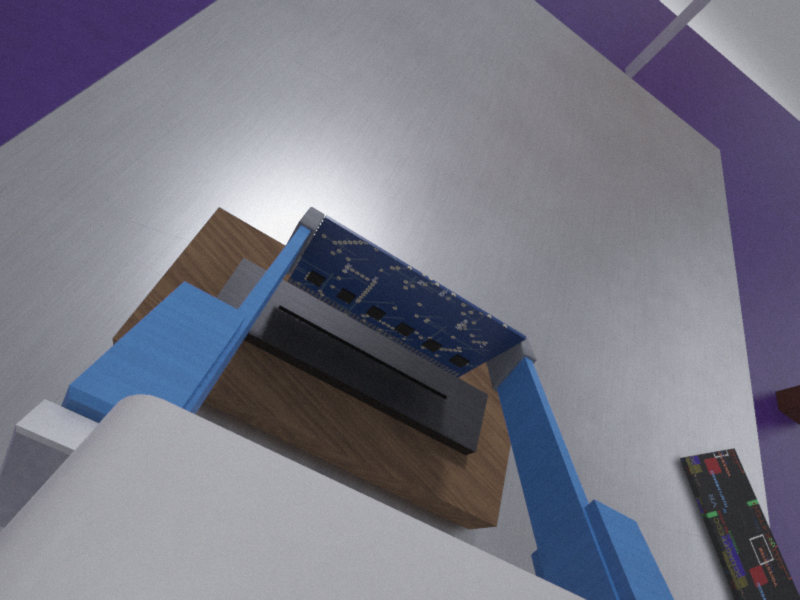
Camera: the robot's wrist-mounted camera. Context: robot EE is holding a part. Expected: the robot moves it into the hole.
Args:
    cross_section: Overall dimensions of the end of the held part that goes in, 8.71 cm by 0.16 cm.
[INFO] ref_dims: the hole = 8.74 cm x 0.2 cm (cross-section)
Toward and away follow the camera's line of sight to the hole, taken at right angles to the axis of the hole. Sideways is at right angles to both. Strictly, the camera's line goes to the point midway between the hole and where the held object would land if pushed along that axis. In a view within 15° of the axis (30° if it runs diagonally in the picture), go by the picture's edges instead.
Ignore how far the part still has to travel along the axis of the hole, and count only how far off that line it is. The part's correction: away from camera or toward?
Toward the camera.
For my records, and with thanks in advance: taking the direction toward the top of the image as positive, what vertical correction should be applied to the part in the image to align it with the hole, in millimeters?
-4.6 mm
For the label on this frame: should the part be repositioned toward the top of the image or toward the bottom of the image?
Bottom
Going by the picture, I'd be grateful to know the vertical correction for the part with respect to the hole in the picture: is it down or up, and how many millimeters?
Down, 4.6 mm
